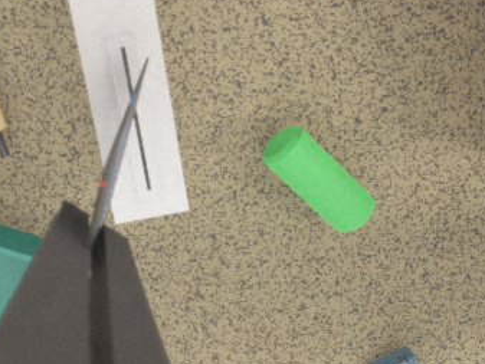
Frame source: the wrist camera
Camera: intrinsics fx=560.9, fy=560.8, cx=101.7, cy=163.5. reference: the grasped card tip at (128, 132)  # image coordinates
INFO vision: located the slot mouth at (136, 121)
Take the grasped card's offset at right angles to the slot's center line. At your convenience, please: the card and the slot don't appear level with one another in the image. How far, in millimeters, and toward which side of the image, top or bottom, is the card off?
Toward the bottom, 0.9 mm

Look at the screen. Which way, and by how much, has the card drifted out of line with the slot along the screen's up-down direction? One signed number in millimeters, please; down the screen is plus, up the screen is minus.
+0.9 mm

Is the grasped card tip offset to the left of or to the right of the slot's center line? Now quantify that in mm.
Left, 3.7 mm

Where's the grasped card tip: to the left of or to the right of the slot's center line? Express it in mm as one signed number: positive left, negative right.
3.7

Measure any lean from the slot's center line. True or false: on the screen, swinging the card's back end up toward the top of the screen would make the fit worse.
False

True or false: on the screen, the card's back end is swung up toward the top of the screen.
False

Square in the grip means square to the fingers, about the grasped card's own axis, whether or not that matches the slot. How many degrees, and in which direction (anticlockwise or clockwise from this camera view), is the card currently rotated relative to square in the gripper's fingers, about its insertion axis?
21°, anticlockwise

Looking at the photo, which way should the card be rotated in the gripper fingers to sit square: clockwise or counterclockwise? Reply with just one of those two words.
clockwise

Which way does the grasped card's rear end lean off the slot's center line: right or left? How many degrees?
Left, 10°

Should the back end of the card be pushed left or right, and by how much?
Right, 10°

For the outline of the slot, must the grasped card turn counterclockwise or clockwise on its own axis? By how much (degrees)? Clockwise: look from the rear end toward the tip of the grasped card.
Counterclockwise, 25°

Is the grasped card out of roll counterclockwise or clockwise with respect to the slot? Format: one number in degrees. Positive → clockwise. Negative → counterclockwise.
25

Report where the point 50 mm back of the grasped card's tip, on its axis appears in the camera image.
(105, 198)

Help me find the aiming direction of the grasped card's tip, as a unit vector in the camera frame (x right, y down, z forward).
[0.16, -0.40, 0.90]

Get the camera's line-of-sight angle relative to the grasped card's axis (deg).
22°

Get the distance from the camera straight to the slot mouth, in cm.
20.6 cm

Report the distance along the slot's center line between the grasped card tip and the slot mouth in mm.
Unclear when looking along the axis: probably 2 to 24 mm. A side view would settle it.

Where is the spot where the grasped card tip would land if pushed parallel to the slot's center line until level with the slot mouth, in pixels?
(126, 123)

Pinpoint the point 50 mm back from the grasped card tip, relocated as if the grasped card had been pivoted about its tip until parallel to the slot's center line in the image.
(138, 177)

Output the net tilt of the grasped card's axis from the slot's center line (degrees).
12°
